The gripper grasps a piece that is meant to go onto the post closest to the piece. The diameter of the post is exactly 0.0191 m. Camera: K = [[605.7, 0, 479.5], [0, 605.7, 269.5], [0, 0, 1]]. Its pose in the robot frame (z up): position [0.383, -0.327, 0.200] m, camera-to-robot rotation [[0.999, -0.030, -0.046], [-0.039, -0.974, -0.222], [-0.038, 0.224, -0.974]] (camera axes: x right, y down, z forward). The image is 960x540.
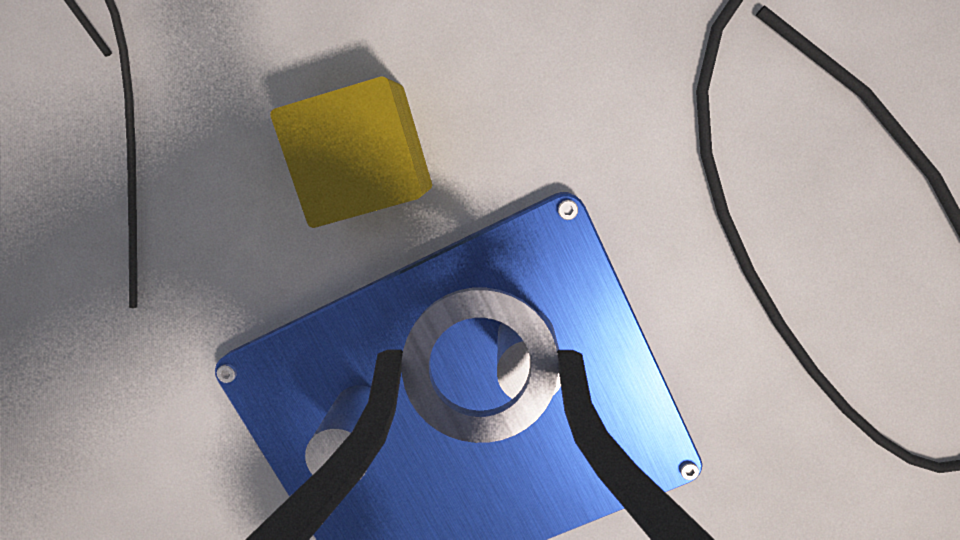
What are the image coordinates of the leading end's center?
(480, 362)
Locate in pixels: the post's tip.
(530, 372)
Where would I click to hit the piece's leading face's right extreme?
(556, 361)
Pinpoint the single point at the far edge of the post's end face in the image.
(530, 403)
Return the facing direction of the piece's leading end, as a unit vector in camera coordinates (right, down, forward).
[0.00, -0.13, 0.99]
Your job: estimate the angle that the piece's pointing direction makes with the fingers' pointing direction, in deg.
28
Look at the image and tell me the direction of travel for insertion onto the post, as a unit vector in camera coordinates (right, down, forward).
[0.04, -0.22, 0.97]
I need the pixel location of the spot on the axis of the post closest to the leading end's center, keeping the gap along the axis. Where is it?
(532, 391)
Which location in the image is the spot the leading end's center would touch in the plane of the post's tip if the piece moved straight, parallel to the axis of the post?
(481, 345)
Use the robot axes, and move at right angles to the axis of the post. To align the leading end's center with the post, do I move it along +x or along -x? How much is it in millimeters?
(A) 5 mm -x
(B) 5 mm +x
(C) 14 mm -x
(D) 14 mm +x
D
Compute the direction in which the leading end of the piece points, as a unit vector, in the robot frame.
[-0.04, -0.09, -0.99]
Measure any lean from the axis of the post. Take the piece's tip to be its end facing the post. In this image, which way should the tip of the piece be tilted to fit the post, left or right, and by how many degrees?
Right, 2 degrees
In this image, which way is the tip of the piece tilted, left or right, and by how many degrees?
Left, 2 degrees
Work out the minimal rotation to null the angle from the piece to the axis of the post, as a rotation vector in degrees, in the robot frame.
[5, -2, 0]
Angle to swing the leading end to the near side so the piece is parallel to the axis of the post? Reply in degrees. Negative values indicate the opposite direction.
5
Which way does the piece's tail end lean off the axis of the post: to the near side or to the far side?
Near side
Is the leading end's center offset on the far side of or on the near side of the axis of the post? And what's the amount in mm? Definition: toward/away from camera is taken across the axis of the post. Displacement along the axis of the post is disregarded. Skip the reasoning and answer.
8 mm to the near side
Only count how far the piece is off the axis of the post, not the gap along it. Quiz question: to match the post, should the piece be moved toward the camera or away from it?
Away from it
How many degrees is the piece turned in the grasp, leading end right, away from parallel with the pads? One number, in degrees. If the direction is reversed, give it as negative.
0
